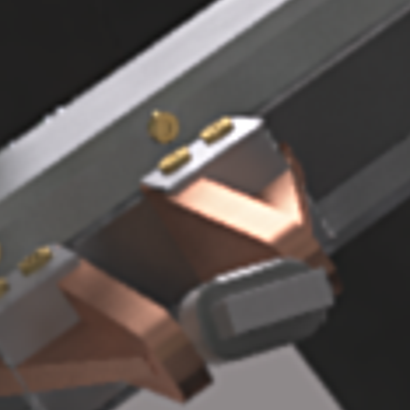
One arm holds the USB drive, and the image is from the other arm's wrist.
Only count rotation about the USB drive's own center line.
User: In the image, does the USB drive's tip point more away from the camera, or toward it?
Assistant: Toward

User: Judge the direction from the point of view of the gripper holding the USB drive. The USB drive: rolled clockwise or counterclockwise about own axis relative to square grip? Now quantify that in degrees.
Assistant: Counterclockwise, 18°
